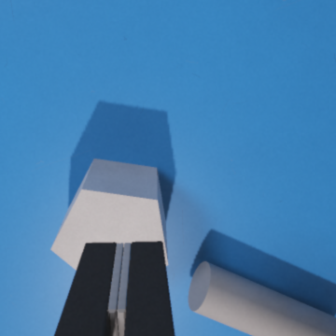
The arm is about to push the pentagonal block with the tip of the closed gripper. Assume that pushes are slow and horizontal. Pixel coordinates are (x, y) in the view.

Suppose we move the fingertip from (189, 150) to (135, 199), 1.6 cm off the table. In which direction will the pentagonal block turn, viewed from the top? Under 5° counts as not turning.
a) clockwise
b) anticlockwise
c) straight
c
